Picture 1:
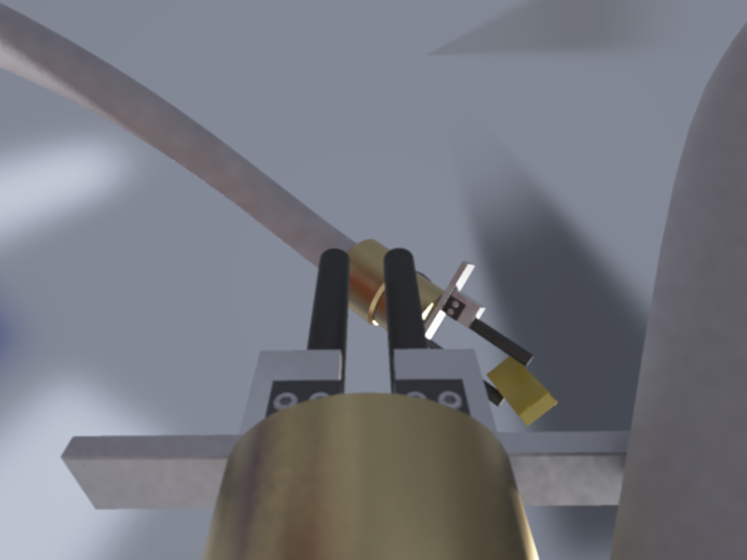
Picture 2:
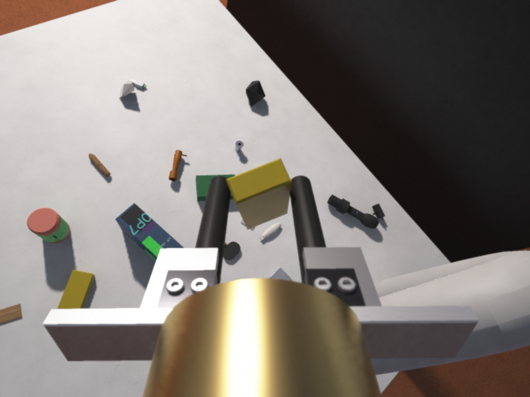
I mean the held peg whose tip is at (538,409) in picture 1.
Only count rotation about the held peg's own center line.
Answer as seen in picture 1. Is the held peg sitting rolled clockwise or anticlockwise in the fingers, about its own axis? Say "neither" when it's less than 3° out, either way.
Clockwise
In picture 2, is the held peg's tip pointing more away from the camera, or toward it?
Away
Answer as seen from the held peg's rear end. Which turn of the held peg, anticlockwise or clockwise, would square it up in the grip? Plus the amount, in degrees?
22° clockwise
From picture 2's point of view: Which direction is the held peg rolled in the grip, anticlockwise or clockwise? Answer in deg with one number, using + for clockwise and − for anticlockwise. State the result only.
-22
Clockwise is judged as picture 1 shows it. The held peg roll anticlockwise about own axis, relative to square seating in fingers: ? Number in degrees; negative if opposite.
-22
